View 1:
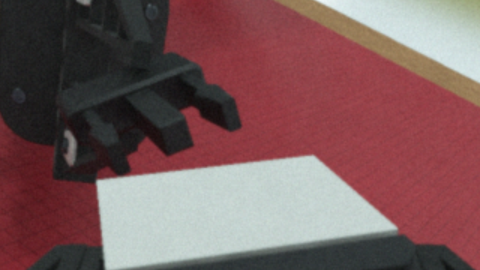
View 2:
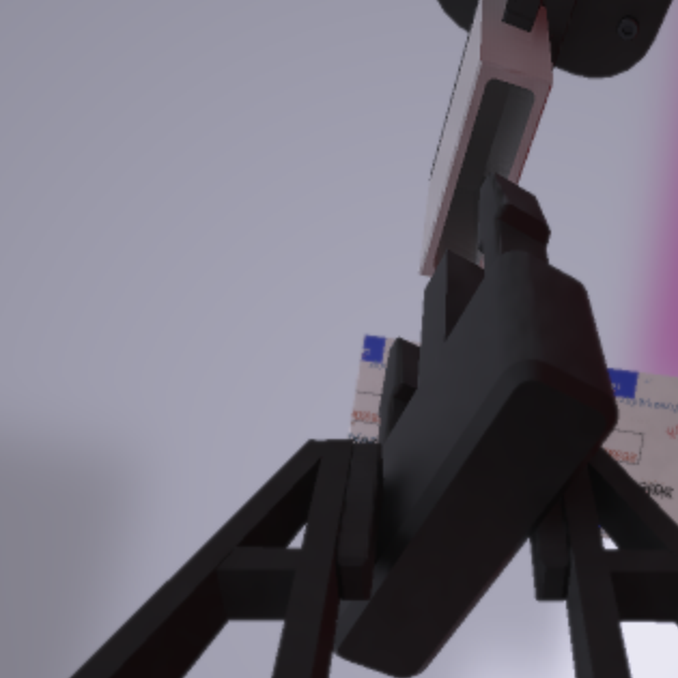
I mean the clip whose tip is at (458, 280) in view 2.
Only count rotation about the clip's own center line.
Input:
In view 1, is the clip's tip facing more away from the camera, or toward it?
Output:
Toward
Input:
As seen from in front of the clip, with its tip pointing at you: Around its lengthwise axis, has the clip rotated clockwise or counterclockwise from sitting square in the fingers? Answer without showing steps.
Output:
Counterclockwise
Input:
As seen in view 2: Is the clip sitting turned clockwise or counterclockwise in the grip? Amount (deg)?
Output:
Clockwise, 28 degrees
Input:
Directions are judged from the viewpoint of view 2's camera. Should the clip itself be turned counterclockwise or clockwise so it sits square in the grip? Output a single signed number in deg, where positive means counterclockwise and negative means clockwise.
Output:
28
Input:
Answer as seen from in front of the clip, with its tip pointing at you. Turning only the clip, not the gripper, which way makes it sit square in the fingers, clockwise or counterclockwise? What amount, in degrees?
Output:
Clockwise, 28 degrees
